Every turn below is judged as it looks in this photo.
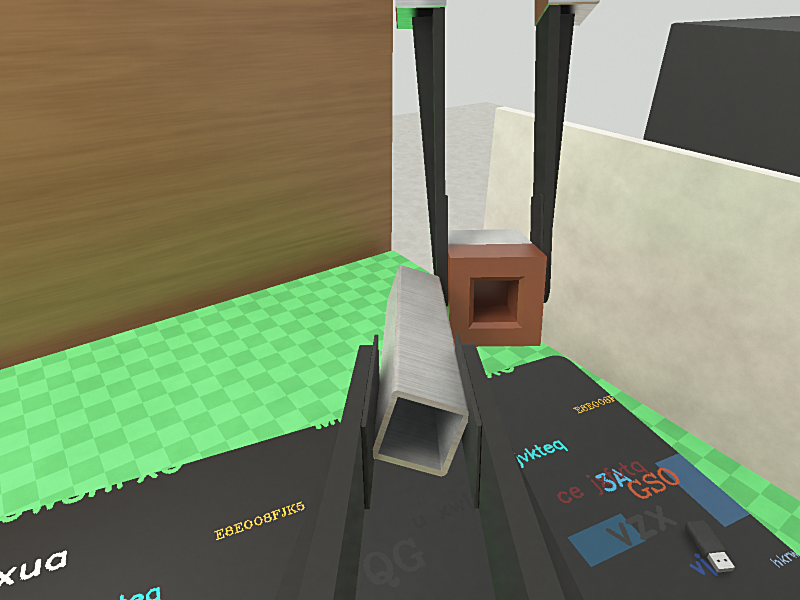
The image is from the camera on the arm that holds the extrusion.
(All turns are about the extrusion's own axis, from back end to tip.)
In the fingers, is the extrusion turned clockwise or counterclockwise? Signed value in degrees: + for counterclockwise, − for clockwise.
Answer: -18.4

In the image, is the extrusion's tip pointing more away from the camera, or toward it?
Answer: Away

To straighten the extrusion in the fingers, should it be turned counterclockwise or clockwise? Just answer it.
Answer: Counterclockwise
